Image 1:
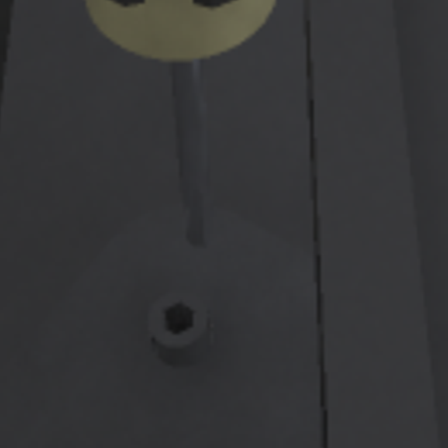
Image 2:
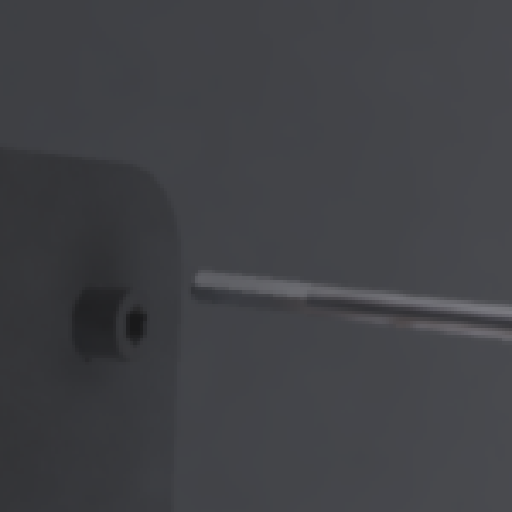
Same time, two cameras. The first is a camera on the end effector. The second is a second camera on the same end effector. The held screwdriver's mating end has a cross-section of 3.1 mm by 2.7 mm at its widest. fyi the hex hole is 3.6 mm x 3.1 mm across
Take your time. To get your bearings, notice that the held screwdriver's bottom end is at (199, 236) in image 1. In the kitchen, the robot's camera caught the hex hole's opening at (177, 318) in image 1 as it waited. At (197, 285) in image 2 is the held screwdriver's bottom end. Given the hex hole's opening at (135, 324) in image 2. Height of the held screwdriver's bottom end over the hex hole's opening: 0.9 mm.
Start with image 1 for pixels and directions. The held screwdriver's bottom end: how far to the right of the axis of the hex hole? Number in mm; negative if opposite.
4.2
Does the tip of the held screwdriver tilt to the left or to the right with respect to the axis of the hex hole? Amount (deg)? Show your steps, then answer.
Tip at (199, 236)
30 mm back along its center line: (185, 42)
If it were straight, that would be at (154, 49)
The difference has a component of 31.5 px to the right
At about 10.78 px/mm, that's 31.5 / 10.78 = 2.9 mm
Its tail end leans asin(2.9 / 30) = 6° that way, so its tip points to the left
Answer: left, 6°
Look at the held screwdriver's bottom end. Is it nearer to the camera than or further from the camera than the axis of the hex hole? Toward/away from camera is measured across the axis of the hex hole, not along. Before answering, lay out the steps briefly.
Image 1: tip at (199, 236), hex hole at (177, 318)
Image 2: tip at (197, 285), hex hole at (135, 324)
Let g be the gap along the axis, d the offset away from image 1's camera, and s the offset to the right in image 1
s ≈ 4.2 mm
In image 1 it looks 7.0 mm out along the axis: 0.54 g + 0.84 d - 0.02 s = 7.0
In image 2 it looks 4.6 mm out along the axis: 0.88 g + 0.28 d + 0.38 s = 4.6
Solving: g = 0.9 mm, d = 7.8 mm
Answer: further
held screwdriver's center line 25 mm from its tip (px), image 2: (482, 319)
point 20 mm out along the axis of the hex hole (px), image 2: (373, 339)
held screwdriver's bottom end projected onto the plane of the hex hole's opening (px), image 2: (187, 285)
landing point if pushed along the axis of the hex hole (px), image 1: (201, 241)
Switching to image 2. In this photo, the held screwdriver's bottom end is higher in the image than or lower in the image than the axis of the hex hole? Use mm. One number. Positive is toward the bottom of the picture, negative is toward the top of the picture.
-3.6
